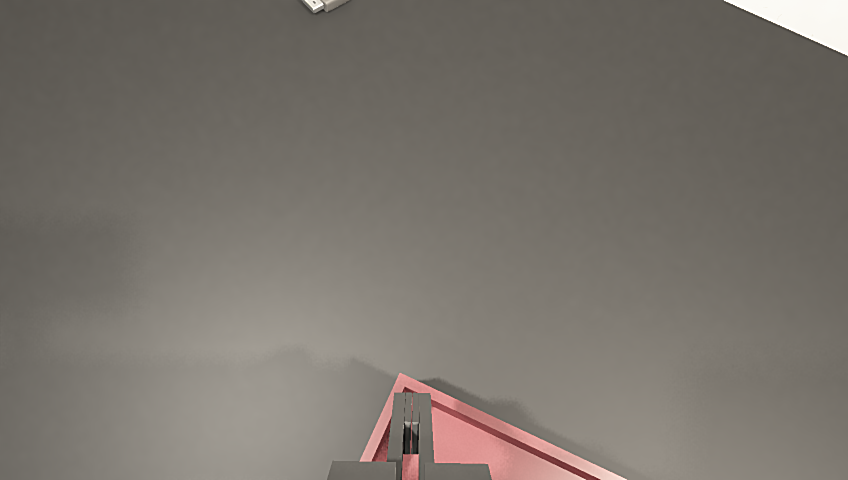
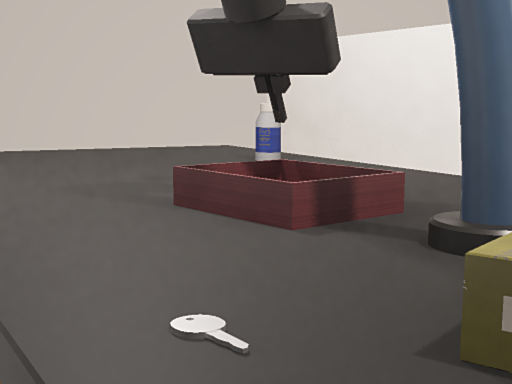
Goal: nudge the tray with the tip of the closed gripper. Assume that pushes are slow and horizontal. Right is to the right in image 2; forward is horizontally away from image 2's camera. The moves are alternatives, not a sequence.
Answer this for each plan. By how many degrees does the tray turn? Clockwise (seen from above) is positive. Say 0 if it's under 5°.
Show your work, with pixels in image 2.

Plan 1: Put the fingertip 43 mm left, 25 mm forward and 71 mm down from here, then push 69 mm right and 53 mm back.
Center of mass: (285, 196)
Path: (242, 181) to (305, 187)
Looking along the push, its line passes 70 mm left of the center of mass.
Pushing on the left turns it clockwise.
Answer: 20

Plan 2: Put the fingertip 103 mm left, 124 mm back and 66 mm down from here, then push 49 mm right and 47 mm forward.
Center of mass: (285, 196)
Path: (175, 193) to (229, 187)
Looking along the push, its line passes 54 mm left of the center of mass.
Pushing on the left turns it clockwise.
Answer: 17

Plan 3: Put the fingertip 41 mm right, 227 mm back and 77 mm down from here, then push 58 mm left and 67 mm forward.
Center of mass: (285, 196)
Path: (341, 226) to (268, 212)
Looking along the push, its line passes 55 mm left of the center of mass.
Pushing on the left turns it clockwise.
Answer: 16
